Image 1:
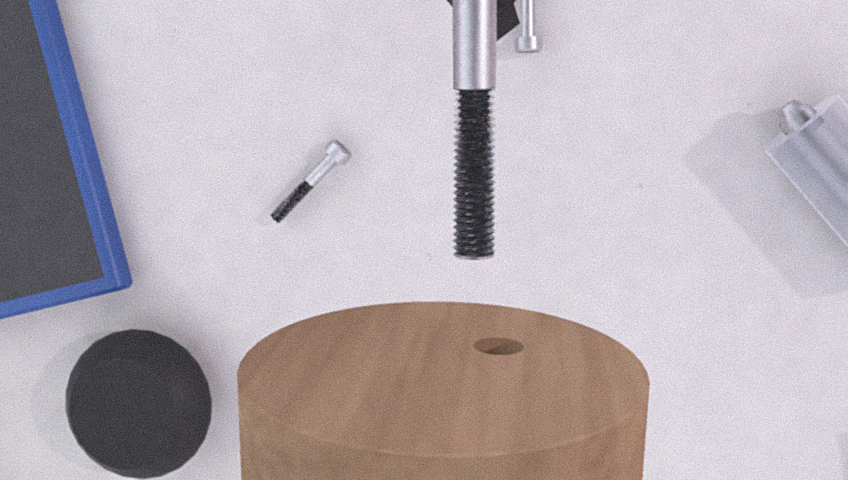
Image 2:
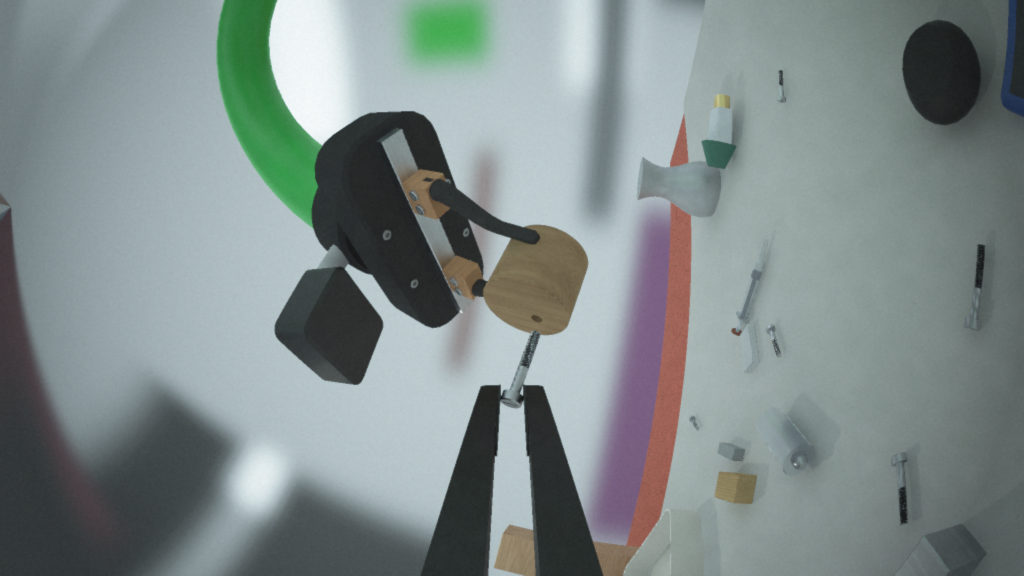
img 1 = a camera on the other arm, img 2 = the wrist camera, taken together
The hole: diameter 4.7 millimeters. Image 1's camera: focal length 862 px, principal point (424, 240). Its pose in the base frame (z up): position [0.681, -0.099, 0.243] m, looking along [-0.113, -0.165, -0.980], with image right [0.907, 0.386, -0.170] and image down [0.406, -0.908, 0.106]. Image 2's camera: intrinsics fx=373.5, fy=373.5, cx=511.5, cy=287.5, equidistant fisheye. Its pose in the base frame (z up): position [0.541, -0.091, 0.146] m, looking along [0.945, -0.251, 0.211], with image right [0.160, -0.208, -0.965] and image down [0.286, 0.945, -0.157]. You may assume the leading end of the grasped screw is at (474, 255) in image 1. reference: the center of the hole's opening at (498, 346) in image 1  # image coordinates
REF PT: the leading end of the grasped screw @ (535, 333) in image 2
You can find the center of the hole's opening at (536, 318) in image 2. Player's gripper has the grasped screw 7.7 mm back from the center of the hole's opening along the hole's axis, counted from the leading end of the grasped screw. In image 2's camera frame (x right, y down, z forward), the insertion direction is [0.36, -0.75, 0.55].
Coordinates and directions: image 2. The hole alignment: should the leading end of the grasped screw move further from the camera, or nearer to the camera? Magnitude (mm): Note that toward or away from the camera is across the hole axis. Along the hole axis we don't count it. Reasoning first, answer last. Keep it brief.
Image 2: tip at (535, 333), hole at (536, 318)
Image 1: tip at (474, 255), hole at (498, 346)
Let g be the gap along the axis, d the offset away from image 2's camera, and s the offset to the right in image 2
s ≈ 1.8 mm
In image 2 it looks 5.0 mm out along the axis: 0.86 g + 0.51 d = 5.0
In image 1 it looks -2.5 mm across the axis (right is positive): 0.96 d + 0.29 s = -2.5
Solving: g = 7.7 mm, d = -3.1 mm
Answer: further, 3.1 mm
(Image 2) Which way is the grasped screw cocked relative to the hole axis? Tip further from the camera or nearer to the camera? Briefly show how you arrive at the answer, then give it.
If it were straight, the grasped screw would be seen about 62° from end-on
It's seen about 60° from end-on
Its tail end leans 62 - 60 = 2° nearer to the camera, so its tip points further from the camera
Answer: further
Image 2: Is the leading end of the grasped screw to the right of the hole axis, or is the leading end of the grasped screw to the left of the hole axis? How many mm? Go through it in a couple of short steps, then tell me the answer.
Tip at (535, 333), hole at (536, 318)
Gap along the axis ≈ 7.7 mm
Pushed straight in, it lands at (542, 316)
Its miss has a component of 4.8 px to the right
Scale that way ≈ 2.59 px/mm
Offset = 4.8 / 2.59 = 1.9 mm
Answer: right, 1.9 mm
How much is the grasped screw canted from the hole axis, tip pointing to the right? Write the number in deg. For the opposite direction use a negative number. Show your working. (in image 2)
Tip at (535, 333)
20 mm back along its center line: (519, 380)
If it were straight, that would be at (516, 379)
The difference has a component of 2.2 px to the right
At about 2.89 px/mm, that's 2.2 / 2.89 = 0.8 mm
Its tail end leans asin(0.8 / 20) = 2° that way, so its tip points to the left
Answer: -2
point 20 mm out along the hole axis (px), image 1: (505, 126)
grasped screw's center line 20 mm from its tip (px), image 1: (474, 34)
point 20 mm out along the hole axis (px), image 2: (518, 362)
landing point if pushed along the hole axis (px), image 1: (472, 335)
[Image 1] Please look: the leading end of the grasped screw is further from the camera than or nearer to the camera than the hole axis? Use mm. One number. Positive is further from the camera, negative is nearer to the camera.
2.7
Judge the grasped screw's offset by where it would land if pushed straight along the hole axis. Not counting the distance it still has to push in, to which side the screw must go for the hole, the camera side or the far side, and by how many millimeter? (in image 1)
To the camera side, 2.7 mm.
